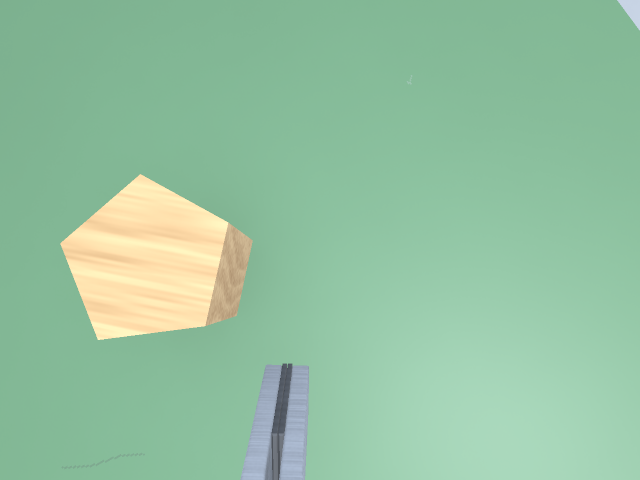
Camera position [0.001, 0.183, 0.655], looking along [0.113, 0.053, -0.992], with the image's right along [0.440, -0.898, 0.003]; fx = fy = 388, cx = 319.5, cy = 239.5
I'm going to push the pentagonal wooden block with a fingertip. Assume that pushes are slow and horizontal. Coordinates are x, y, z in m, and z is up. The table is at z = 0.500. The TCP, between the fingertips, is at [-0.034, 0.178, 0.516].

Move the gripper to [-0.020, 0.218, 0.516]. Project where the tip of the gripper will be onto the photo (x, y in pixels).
[205, 297]

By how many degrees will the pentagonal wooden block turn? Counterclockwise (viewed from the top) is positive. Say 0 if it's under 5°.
0

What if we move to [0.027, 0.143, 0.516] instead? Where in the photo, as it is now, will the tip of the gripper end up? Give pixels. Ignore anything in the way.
[451, 273]

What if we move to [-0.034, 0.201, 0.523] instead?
[224, 361]
